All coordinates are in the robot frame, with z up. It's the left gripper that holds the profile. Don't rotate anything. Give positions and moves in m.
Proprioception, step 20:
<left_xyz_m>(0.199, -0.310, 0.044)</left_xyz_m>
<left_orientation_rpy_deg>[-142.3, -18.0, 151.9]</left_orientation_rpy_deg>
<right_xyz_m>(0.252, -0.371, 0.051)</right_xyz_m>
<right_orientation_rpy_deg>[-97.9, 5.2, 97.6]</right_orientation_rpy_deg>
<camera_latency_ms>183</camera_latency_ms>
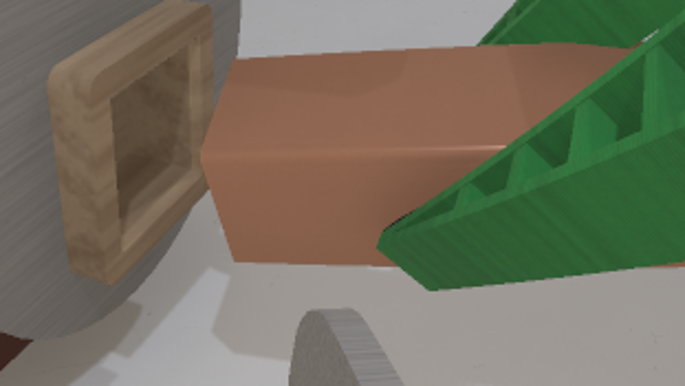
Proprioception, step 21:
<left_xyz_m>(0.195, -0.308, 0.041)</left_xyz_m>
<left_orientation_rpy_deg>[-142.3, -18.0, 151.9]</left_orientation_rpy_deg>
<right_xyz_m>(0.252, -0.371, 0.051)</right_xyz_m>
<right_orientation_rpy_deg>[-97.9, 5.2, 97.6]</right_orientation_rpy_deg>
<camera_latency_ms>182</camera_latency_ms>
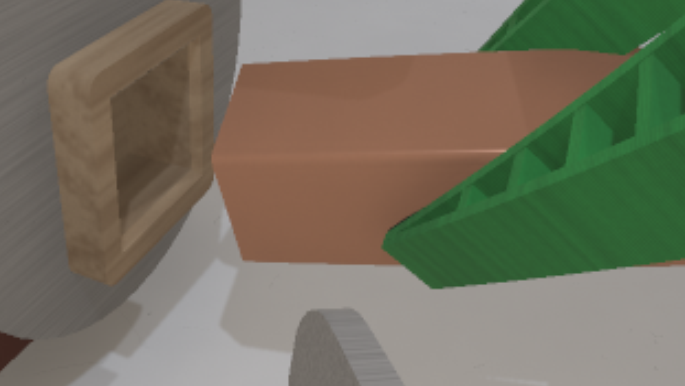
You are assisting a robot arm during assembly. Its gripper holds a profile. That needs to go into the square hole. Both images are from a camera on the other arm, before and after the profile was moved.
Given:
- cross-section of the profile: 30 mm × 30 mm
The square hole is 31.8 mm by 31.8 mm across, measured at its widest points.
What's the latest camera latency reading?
182 ms
